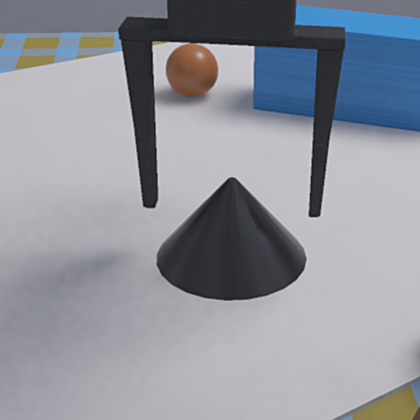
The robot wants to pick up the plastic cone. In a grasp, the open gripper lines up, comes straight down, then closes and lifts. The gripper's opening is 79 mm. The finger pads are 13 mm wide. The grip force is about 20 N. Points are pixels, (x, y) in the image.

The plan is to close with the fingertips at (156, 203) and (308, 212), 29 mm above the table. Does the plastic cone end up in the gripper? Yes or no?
No
